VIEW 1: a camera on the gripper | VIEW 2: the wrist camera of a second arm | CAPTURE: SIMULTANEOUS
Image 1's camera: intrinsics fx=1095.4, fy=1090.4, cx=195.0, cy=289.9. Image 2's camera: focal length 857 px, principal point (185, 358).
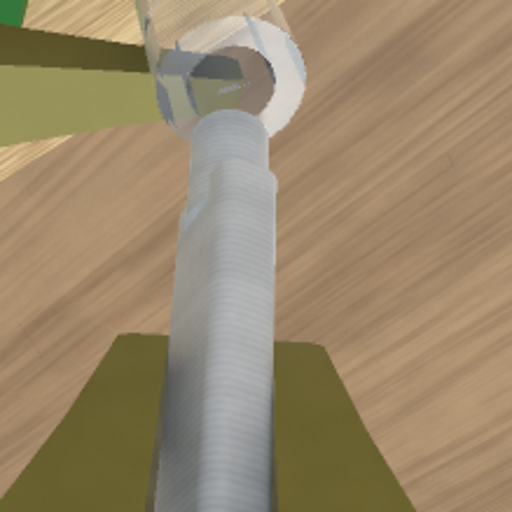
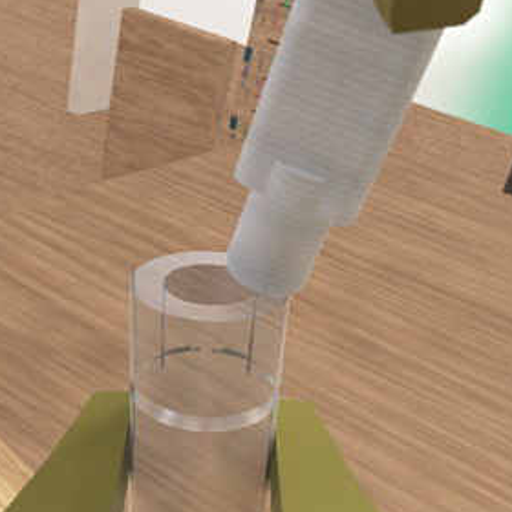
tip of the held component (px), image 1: (230, 136)
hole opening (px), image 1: (231, 86)
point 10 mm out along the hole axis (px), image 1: (252, 147)
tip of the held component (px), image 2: (264, 272)
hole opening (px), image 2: (210, 283)
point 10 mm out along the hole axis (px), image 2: (217, 165)
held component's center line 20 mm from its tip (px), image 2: (359, 38)
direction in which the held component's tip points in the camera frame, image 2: [-0.27, 0.73, 0.63]
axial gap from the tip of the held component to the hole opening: 1 mm
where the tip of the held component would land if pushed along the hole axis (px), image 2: (263, 283)
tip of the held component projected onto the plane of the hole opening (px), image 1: (228, 130)
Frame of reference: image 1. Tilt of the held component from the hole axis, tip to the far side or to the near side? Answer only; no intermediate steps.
near side
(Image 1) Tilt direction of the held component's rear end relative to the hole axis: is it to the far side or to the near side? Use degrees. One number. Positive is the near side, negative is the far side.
-8
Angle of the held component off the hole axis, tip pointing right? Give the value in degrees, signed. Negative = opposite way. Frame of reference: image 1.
14
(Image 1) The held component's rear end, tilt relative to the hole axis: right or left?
left
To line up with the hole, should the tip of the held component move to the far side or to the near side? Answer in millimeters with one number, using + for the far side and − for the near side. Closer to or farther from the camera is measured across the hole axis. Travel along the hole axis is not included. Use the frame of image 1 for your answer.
-4
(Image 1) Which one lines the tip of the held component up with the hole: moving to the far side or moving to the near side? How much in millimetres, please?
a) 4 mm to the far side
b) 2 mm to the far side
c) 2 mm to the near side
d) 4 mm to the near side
d
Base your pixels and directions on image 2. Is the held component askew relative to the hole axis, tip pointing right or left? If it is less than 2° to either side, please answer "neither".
left
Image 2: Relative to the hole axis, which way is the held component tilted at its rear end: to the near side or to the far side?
near side
